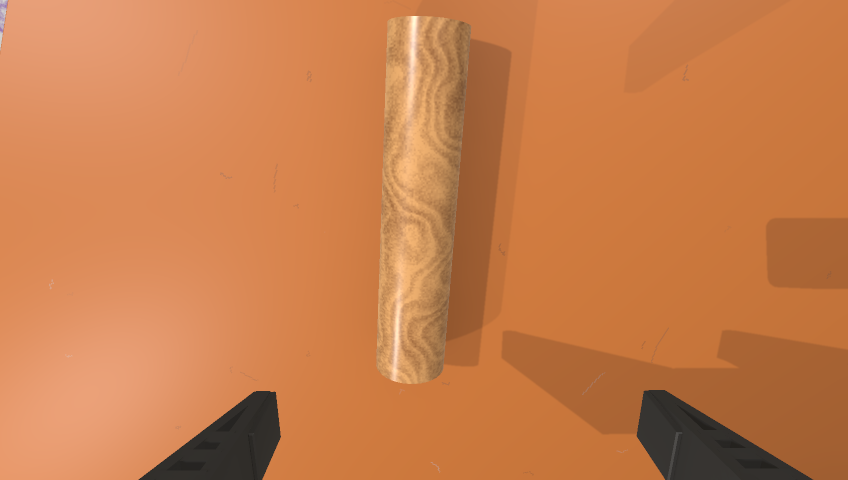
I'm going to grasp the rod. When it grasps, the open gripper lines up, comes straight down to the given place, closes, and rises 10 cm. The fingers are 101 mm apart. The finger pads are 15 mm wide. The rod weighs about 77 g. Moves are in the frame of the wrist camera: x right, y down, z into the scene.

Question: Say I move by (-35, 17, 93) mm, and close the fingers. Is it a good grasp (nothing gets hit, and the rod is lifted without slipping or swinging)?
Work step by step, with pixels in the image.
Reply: Open fingertips: (270, 372) and (476, 372)
Their height above the table: 16 mm
Way in: clear.
The fingers overlap it by 16 mm from their tips.
They only catch its edge, so the first finger pushes it aside.
Answer: No.
